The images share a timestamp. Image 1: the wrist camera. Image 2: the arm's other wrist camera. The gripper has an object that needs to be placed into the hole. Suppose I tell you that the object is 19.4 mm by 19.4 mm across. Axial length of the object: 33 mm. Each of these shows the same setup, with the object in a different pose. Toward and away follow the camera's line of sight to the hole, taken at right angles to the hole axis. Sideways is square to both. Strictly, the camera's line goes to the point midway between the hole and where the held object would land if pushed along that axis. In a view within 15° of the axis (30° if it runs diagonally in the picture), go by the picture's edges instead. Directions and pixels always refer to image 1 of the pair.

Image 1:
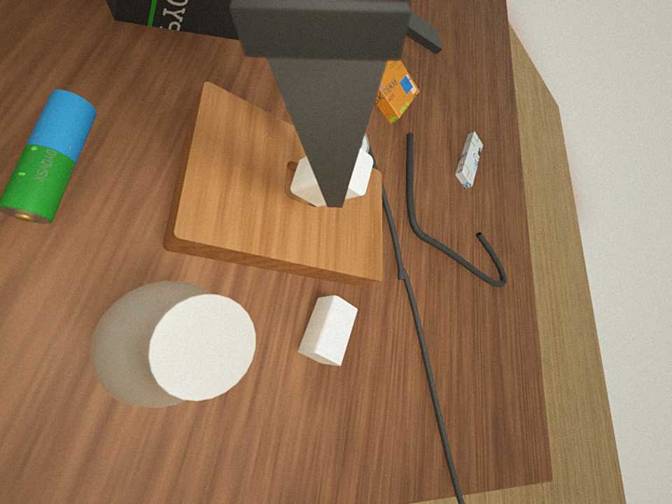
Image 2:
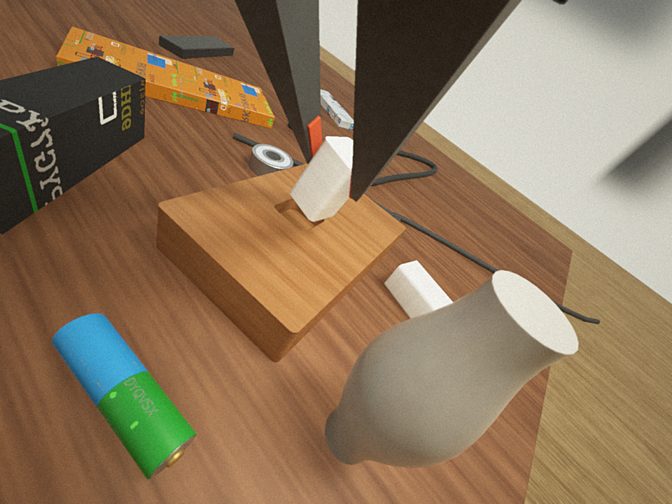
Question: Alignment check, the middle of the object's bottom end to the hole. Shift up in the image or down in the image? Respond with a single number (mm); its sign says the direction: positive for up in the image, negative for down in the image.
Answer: 1.5
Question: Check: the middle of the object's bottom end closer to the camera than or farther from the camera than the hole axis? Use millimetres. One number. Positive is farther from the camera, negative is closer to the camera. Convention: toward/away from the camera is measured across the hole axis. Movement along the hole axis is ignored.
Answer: -6.3
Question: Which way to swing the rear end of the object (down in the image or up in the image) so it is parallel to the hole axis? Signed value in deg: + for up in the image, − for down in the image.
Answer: 7
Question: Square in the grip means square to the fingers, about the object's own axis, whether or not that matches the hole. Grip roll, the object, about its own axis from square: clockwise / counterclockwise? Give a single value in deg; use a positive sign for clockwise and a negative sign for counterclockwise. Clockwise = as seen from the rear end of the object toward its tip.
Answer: 8
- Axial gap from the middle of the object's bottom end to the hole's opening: 11.6 mm

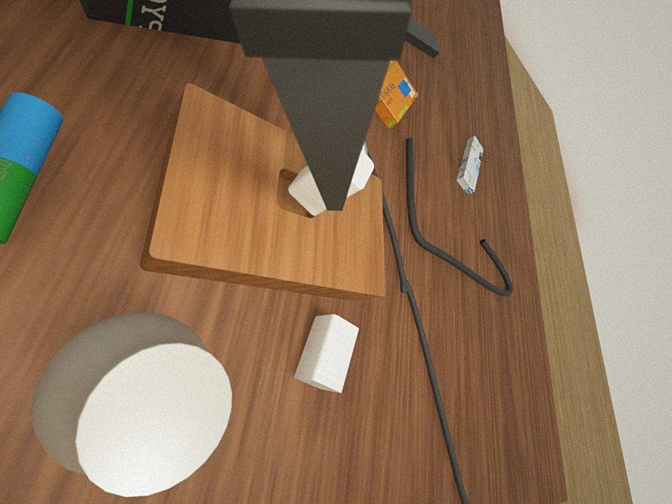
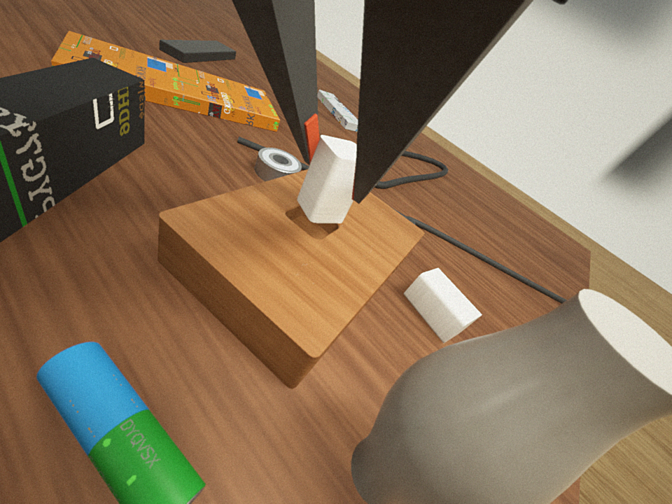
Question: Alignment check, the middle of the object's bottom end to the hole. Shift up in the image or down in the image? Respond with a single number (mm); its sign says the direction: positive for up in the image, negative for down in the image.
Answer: 2.6
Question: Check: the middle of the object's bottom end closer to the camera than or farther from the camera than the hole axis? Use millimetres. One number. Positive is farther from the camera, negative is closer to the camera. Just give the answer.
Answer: 3.3
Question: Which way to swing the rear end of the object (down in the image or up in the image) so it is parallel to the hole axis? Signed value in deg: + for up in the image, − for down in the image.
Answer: 0
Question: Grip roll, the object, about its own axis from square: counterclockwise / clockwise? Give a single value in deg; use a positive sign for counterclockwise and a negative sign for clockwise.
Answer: -28
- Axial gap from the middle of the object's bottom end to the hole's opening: 3.8 mm

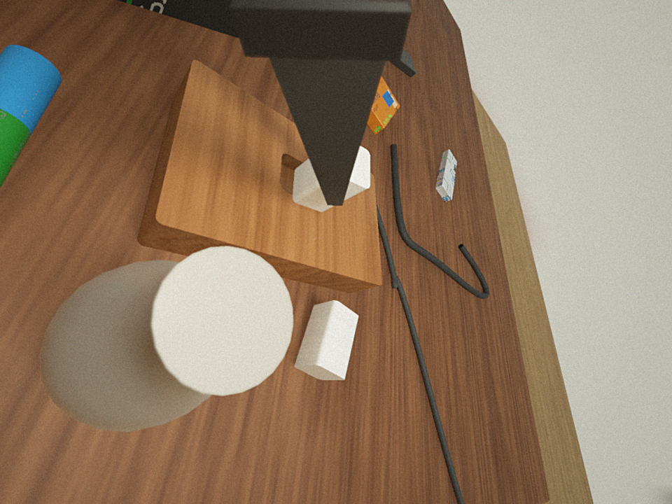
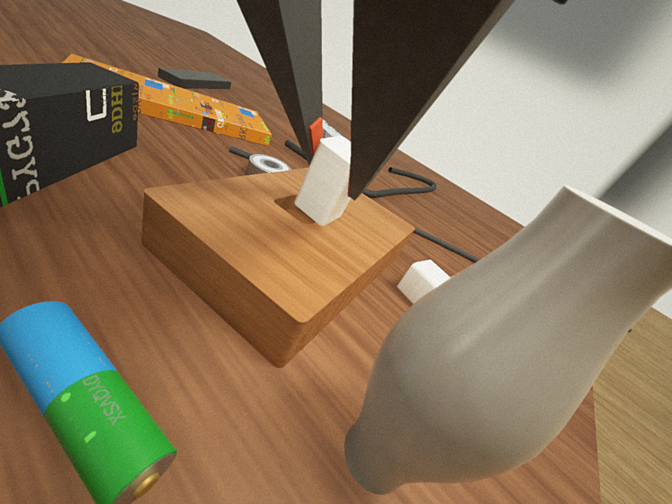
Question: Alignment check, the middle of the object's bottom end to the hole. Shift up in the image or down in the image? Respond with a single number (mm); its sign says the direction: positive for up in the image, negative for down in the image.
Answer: 7.7
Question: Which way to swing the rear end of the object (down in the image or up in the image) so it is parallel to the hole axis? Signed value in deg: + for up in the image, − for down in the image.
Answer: 0
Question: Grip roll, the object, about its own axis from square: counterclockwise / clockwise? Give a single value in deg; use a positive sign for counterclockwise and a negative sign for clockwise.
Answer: 0
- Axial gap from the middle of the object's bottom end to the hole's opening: 1.9 mm

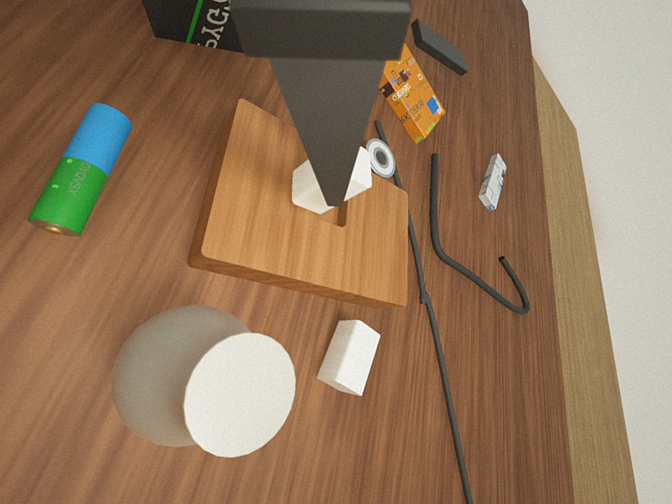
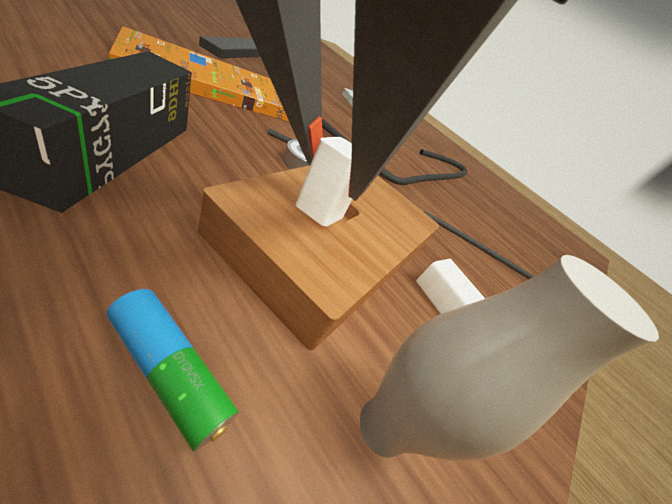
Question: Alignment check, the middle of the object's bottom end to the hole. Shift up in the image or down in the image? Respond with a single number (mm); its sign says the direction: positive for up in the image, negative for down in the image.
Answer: -11.1
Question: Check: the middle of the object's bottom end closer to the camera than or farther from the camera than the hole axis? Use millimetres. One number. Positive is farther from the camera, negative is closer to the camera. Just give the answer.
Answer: -11.3
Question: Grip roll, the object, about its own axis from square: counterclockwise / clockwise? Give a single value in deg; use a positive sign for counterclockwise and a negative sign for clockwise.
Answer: 0
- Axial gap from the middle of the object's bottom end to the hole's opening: 1.5 mm
